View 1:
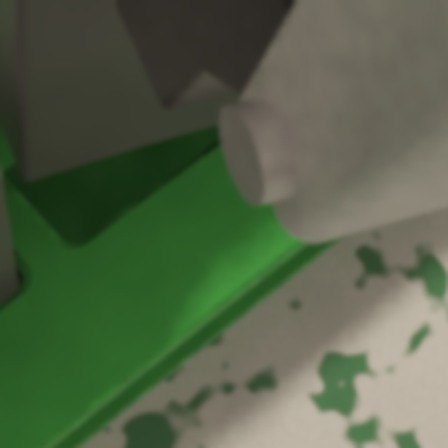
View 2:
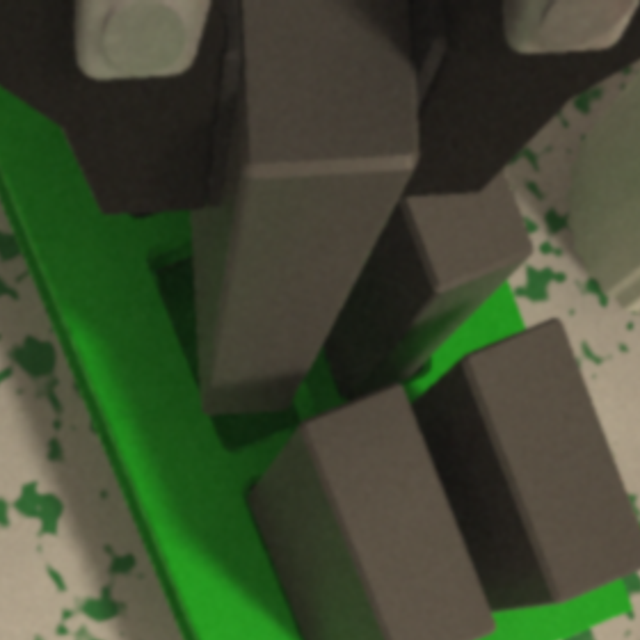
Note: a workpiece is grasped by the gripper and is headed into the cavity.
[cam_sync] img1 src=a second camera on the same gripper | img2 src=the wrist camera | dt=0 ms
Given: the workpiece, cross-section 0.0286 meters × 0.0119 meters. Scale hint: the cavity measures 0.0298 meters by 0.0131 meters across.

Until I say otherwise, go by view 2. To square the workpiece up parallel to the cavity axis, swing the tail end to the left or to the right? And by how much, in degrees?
right, 3°

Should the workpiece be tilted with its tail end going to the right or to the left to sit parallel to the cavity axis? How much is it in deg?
right, 3°

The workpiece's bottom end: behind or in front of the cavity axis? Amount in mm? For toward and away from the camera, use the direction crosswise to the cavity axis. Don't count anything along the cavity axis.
behind, 0.5 mm

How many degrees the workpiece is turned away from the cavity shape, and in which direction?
20° clockwise

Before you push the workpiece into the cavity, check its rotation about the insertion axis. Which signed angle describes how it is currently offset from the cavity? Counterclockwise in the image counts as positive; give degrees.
-20°

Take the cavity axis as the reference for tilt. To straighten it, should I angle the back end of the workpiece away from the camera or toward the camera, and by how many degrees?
Away from the camera, 2 degrees

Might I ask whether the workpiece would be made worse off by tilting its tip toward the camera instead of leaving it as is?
No
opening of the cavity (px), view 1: (137, 123)
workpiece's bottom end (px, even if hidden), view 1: (137, 93)
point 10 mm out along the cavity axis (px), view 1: (144, 80)
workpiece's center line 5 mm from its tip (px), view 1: (142, 71)
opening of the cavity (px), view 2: (231, 336)
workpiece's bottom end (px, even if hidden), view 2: (240, 304)
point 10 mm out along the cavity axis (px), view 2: (243, 299)
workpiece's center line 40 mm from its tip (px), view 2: (301, 34)
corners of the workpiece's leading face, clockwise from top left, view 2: (194, 200), (275, 195), (285, 407), (205, 412)
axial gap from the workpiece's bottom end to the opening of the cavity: 7.6 mm
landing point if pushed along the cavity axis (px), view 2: (231, 332)
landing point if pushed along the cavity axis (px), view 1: (133, 125)
